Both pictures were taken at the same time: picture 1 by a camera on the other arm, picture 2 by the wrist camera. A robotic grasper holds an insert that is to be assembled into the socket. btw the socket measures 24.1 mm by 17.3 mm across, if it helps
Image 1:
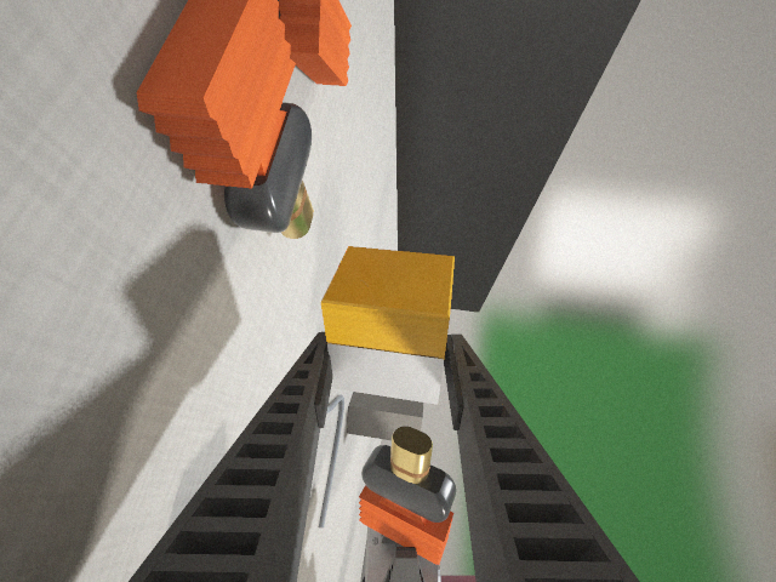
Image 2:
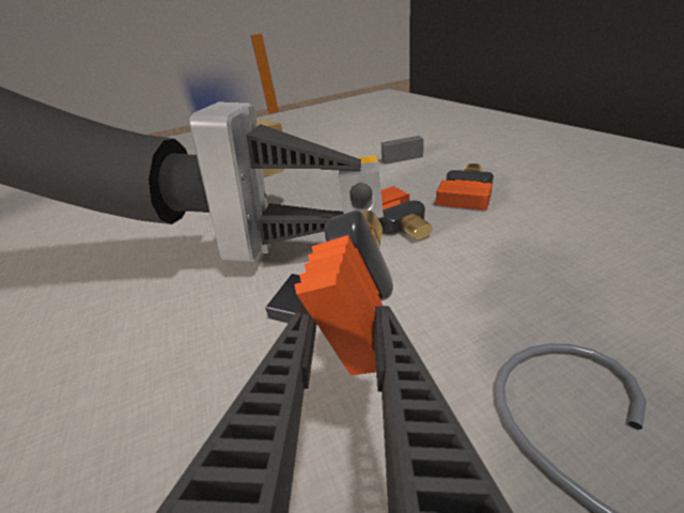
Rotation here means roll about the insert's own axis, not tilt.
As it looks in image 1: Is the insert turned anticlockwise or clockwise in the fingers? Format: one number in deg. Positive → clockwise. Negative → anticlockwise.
26
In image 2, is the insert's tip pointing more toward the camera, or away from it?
Away
